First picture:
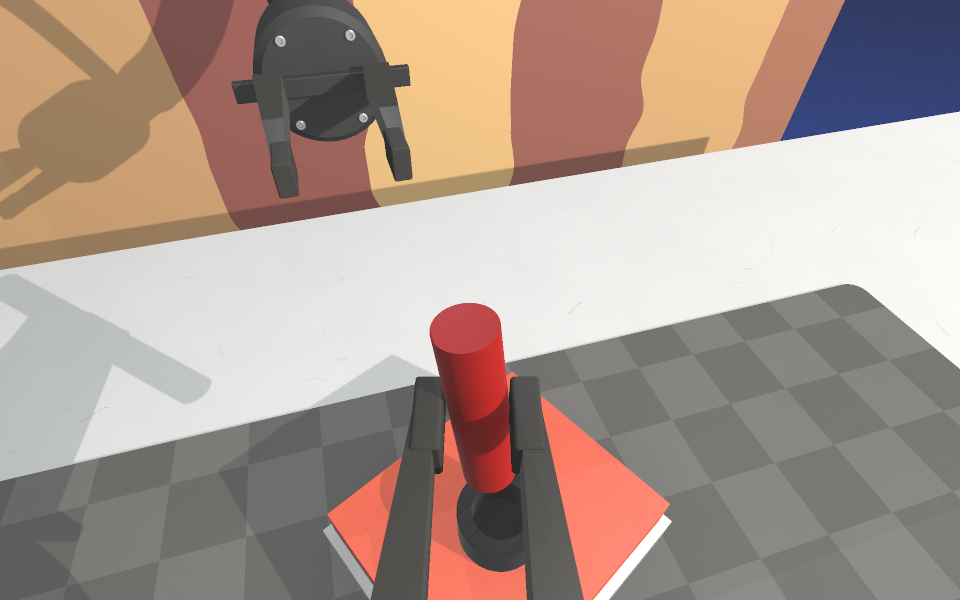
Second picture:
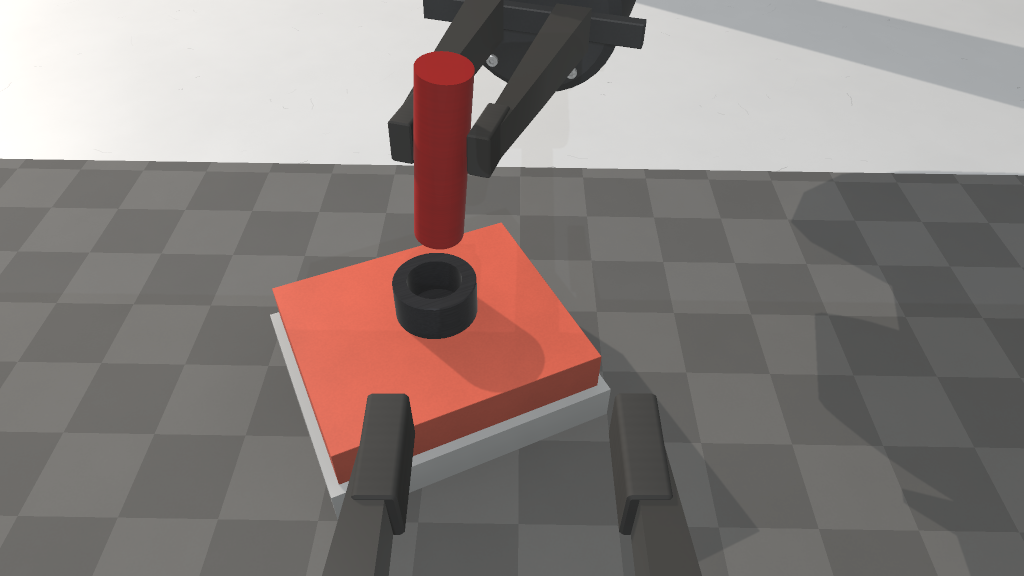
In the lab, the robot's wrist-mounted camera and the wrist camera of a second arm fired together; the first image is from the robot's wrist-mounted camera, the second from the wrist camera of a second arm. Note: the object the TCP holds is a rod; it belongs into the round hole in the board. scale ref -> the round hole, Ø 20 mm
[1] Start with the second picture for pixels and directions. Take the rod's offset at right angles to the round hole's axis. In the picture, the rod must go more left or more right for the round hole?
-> More left
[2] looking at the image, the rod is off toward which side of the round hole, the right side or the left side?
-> the right side
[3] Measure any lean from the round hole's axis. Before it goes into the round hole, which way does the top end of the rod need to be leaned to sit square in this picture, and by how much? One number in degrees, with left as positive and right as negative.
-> 4°
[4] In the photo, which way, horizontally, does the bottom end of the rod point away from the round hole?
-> Left
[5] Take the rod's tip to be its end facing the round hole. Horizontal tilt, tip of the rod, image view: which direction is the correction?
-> Right
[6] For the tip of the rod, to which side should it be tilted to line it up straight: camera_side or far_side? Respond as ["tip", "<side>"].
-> ["tip", "camera_side"]
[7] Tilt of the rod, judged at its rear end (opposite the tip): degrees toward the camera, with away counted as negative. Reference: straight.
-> 6°
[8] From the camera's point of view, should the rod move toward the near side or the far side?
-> Toward the far side.
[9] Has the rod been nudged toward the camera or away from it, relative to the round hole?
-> Toward it
